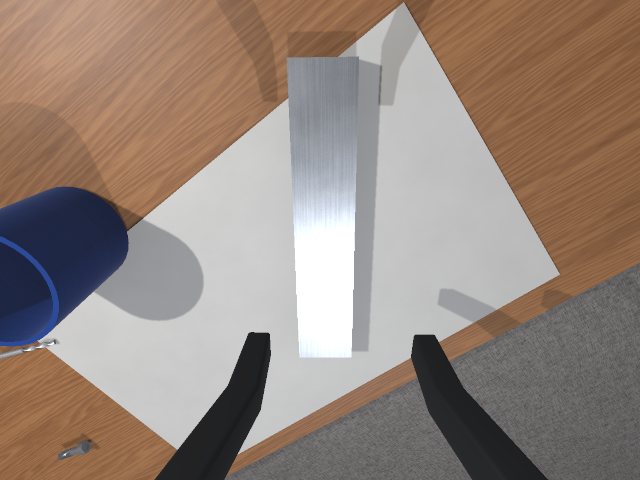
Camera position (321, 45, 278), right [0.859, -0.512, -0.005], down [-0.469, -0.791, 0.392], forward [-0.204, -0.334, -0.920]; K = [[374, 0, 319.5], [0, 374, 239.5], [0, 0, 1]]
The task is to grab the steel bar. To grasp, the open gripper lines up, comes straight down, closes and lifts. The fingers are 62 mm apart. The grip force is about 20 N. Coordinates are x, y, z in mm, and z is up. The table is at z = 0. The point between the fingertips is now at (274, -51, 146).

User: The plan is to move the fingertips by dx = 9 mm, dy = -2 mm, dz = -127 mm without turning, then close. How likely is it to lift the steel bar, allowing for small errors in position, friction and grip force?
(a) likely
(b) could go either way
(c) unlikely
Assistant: c

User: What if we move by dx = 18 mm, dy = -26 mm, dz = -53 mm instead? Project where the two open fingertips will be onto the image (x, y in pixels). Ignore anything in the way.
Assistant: (333, 304) and (439, 306)

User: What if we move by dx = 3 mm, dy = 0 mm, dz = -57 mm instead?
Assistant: (287, 278) and (395, 280)

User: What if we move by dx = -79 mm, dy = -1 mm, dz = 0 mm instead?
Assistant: (135, 413) and (264, 415)

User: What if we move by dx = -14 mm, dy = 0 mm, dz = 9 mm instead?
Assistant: (241, 371) and (387, 373)
